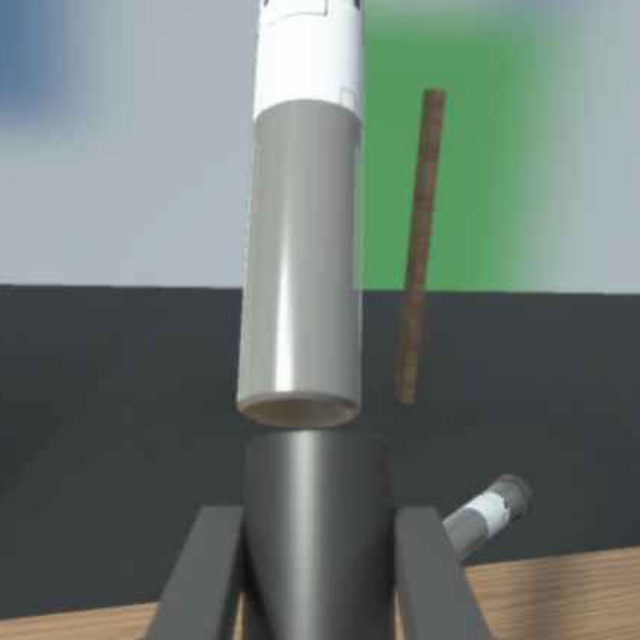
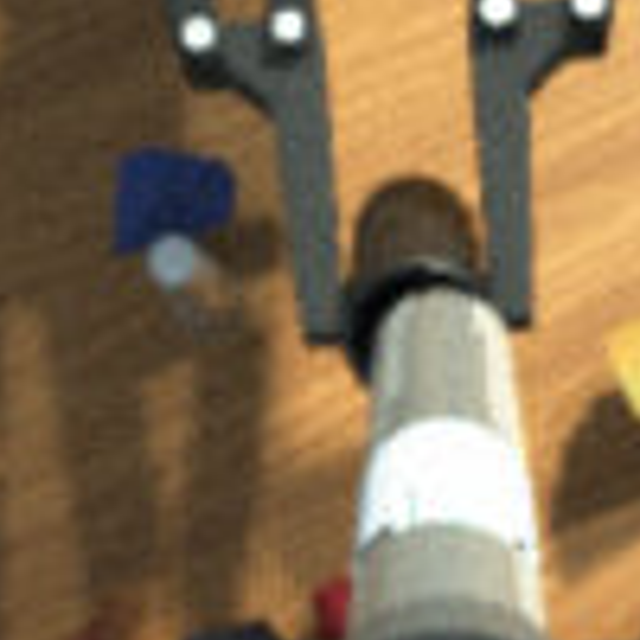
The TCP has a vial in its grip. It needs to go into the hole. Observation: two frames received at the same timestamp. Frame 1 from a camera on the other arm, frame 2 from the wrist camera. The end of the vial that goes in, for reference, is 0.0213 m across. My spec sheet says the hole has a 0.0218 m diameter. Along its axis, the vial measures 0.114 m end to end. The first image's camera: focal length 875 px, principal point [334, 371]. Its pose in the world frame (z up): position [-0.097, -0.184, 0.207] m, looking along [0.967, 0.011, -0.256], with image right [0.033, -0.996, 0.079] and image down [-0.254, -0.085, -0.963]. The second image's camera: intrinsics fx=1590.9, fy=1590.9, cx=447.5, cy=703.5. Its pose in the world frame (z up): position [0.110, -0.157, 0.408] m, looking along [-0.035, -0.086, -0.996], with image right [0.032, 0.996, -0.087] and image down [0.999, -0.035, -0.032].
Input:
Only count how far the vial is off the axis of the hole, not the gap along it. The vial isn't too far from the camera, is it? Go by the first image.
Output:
Yes, it is.

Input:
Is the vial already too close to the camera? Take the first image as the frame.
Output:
No

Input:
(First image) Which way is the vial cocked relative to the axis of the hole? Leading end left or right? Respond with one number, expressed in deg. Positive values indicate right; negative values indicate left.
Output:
-1

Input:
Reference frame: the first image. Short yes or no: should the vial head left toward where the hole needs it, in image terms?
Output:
No

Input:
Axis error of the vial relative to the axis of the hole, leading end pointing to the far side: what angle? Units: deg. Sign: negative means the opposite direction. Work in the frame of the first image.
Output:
-2
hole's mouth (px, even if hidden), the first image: [319, 445]
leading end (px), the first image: [298, 414]
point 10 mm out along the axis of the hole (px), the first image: [319, 388]
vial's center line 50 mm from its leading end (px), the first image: [307, 160]
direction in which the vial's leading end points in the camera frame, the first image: [-0.02, 0.95, -0.31]
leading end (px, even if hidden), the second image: [442, 356]
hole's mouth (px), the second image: [418, 338]
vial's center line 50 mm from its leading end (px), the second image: [444, 482]
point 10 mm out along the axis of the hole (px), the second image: [418, 357]
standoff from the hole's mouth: 6 mm
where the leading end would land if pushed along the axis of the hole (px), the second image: [441, 345]
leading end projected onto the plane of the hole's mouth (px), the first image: [298, 446]
